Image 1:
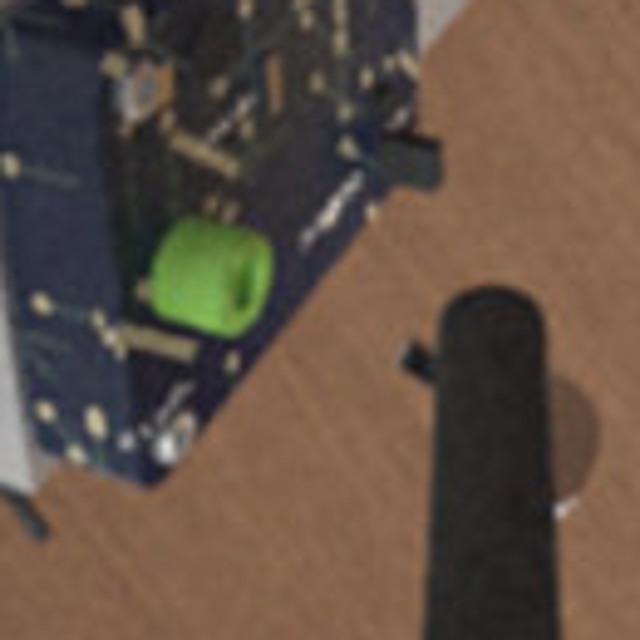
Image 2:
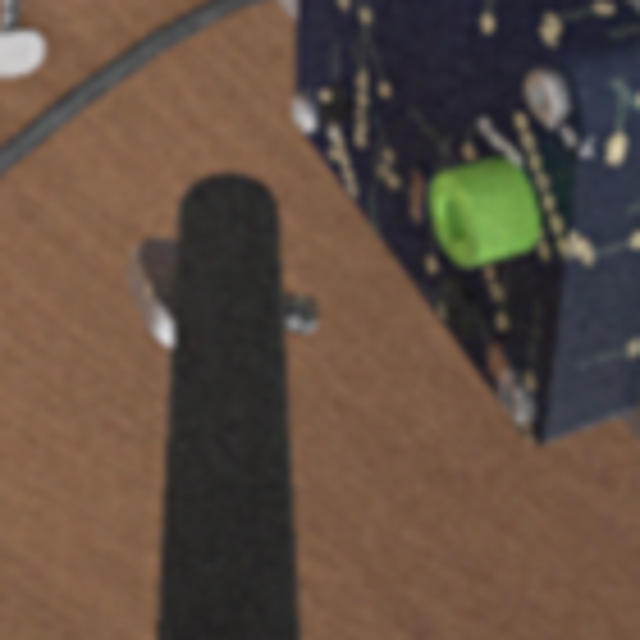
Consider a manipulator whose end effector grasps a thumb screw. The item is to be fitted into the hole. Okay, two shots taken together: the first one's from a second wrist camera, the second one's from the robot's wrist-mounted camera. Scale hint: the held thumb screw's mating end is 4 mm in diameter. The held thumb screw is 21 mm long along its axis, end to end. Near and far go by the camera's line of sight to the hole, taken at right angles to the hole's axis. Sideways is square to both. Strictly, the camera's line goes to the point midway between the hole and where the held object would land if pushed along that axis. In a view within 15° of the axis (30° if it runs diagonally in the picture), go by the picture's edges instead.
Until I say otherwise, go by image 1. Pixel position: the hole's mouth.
(247, 284)

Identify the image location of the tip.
(403, 350)

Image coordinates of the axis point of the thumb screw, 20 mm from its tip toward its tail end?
(581, 469)

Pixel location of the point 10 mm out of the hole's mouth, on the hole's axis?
(333, 308)

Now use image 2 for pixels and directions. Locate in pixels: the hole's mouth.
(452, 220)

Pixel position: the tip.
(309, 315)

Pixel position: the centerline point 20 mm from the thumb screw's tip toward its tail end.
(144, 288)

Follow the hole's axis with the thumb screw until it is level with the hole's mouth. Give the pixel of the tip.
(474, 264)

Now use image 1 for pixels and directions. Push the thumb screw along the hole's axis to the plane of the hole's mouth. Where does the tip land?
(220, 298)

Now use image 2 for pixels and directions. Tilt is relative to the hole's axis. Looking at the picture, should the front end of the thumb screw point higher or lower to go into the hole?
higher

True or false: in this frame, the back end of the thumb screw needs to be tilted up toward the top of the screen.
False

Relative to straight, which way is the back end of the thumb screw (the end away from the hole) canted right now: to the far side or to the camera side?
Camera side

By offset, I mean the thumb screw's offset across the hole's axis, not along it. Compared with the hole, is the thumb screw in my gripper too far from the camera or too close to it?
It's too close to the camera.

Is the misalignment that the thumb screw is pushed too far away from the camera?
No
